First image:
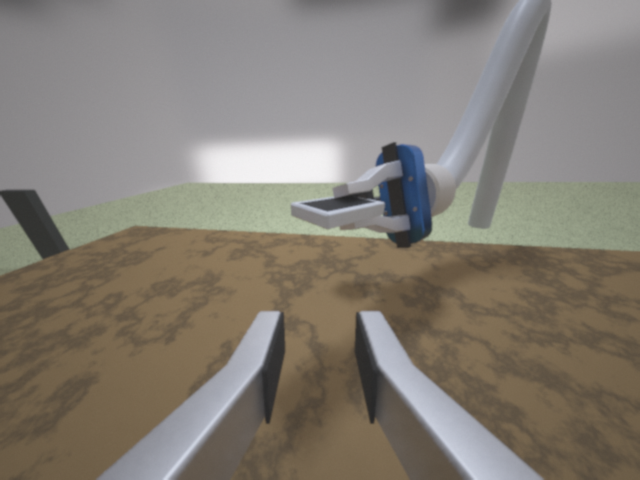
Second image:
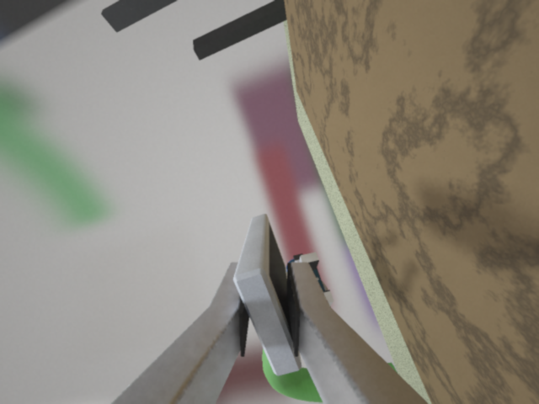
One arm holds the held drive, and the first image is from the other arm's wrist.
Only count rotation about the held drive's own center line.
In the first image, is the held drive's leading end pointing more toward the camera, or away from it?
toward
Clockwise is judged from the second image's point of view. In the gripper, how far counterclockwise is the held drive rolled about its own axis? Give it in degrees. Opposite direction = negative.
19
